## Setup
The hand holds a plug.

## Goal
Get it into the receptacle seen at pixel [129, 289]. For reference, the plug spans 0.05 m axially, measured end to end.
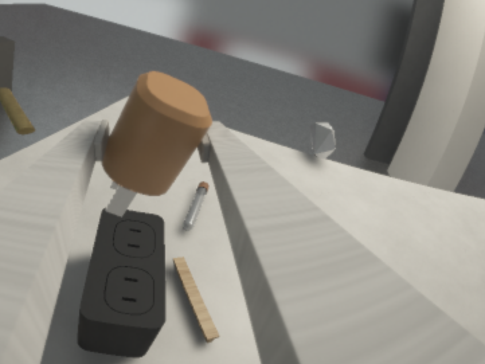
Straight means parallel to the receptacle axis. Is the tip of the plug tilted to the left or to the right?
The tip is tilted to the left.

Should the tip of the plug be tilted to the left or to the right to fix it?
The tip should be tilted to the right.

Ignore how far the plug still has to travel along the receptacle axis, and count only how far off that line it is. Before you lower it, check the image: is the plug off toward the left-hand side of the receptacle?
Yes

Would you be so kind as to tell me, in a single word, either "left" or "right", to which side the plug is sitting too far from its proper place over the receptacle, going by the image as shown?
left

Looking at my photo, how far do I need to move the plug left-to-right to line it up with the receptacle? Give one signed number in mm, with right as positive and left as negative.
+14.6 mm

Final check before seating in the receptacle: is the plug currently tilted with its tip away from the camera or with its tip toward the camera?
It is tilted with its tip 2° away from the camera.
